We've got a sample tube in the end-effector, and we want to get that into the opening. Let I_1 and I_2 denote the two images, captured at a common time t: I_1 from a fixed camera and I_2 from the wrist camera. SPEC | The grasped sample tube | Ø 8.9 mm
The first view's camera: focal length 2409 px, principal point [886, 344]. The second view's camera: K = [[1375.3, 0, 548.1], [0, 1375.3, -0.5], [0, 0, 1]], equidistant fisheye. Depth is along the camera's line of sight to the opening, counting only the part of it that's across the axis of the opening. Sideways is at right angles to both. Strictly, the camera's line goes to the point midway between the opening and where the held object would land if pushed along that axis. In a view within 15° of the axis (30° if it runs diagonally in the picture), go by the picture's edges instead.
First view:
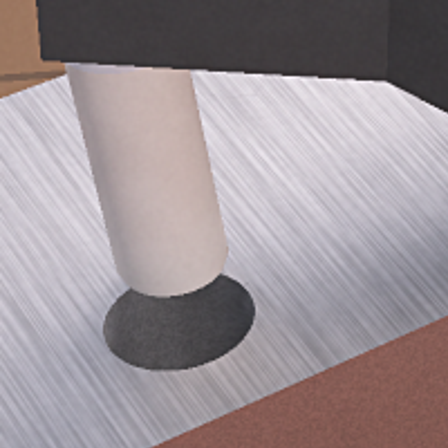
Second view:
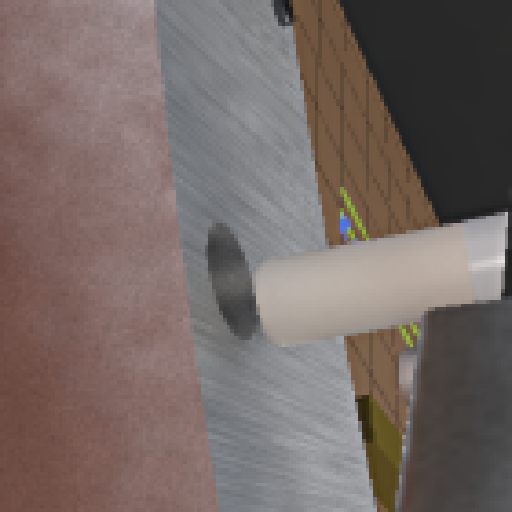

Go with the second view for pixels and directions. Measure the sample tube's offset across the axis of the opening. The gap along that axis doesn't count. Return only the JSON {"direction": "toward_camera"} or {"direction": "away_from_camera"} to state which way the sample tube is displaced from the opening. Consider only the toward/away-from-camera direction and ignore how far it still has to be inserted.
{"direction": "away_from_camera"}
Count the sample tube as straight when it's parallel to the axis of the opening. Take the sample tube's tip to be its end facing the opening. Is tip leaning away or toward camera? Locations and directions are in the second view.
toward
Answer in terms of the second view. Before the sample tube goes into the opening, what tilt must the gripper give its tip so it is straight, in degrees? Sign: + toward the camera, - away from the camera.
-4°
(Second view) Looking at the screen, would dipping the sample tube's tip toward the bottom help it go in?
Yes
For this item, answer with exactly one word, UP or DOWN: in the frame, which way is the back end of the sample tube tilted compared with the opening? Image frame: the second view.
DOWN
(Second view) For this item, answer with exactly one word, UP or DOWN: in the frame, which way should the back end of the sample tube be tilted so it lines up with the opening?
UP
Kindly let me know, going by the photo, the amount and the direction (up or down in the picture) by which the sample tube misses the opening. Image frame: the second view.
Down, 3.0 mm
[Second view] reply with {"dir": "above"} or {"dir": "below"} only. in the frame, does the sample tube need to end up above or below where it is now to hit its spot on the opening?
{"dir": "above"}
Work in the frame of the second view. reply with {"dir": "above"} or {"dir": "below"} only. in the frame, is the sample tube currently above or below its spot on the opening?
{"dir": "below"}
